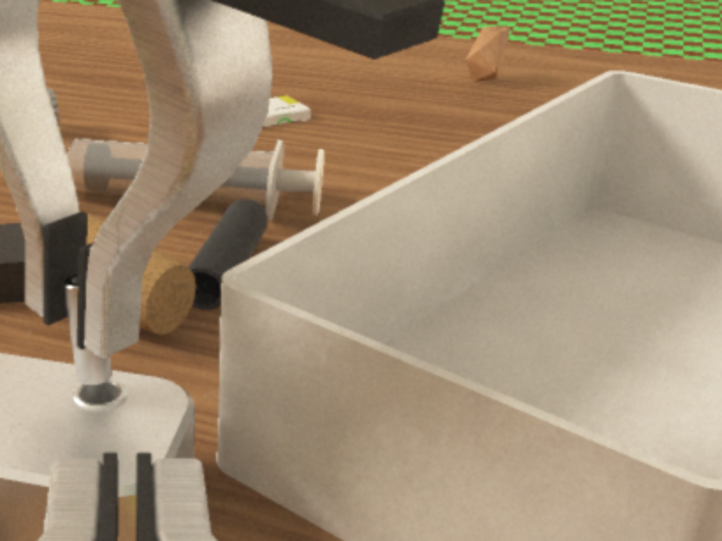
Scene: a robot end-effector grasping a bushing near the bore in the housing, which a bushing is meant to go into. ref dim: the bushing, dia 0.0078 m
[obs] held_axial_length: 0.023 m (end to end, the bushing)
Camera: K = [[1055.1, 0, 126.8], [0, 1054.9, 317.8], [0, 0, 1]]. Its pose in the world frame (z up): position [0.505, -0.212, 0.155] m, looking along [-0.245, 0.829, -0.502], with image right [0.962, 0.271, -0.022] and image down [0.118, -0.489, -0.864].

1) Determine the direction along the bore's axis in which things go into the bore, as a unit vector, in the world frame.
[0.00, 0.00, -1.00]
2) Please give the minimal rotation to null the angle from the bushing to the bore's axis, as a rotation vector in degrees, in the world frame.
[3, 6, 0]
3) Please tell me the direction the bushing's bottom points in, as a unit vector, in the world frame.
[0.10, -0.06, -0.99]
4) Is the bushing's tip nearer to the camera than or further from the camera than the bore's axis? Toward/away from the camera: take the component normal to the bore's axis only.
further
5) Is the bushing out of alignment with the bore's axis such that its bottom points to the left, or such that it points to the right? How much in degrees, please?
right, 5 degrees
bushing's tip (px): (94, 376)
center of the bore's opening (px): (99, 391)
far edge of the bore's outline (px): (99, 380)
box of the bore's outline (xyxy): [79, 380, 119, 402]
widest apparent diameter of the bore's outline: 40 px
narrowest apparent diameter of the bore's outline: 22 px
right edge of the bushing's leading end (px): (112, 374)
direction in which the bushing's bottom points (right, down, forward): [0.11, 0.90, 0.43]
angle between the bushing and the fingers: 12 degrees
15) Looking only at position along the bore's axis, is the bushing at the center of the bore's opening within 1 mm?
no
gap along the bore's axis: 3.3 mm
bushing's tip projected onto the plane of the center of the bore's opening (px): (95, 388)
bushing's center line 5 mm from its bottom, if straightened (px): (93, 357)
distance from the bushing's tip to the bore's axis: 1.5 mm
